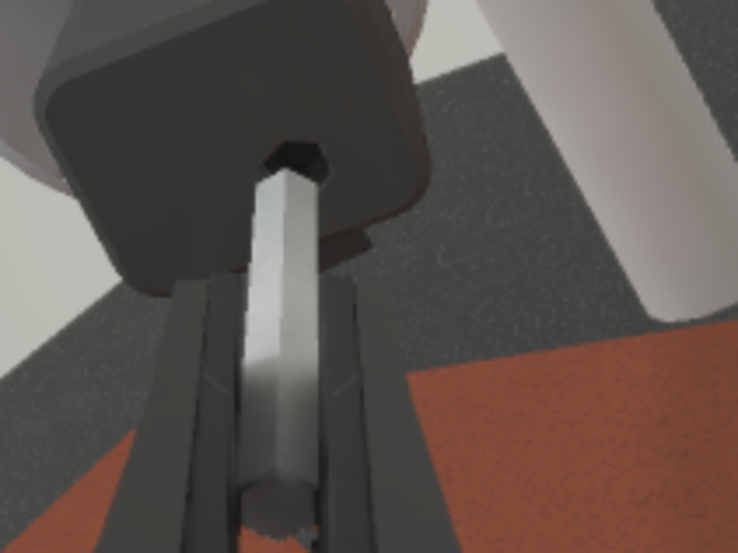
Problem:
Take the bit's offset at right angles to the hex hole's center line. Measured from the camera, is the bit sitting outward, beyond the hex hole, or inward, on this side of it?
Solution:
Inward
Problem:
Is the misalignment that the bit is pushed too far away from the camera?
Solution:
No
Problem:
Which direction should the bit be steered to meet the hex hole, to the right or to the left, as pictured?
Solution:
It should be steered to the right.
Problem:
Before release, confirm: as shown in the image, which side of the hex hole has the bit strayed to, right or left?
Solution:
Left
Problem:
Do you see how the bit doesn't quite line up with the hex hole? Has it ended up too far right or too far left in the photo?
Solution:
It's ended up too far left.
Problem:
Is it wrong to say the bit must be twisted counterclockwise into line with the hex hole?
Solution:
No
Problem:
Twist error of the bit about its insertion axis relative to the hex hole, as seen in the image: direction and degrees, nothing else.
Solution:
clockwise 21°
